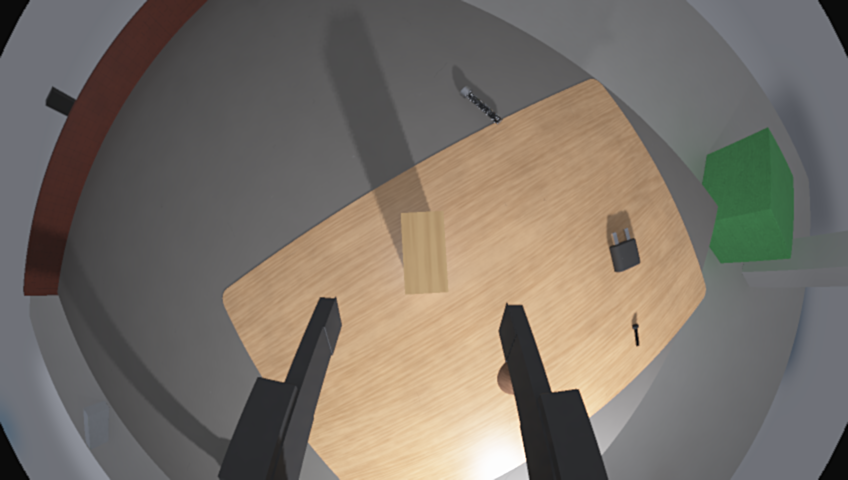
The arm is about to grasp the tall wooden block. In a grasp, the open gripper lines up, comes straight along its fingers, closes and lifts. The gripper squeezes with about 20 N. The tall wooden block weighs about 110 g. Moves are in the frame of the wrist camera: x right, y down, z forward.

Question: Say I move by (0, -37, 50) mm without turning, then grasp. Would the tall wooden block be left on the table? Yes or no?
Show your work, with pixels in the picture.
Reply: Open fingertips: (357, 246) and (485, 251)
Their height above the table: 99 mm
Way in: clear.
The fingers overlap it by 11 mm from their tips.
Width at the pads: 32 mm
Once gripped, the pads press on it head-on.
Weight: about 110 g
Center of mass: (424, 255)
The pads can hold that.
Answer: No

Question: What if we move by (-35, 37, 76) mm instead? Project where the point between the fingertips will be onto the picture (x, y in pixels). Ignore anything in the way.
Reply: (380, 334)

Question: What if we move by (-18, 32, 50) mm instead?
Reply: (397, 338)

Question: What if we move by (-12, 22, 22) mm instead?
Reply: (402, 339)

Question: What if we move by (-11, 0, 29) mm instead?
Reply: (405, 305)
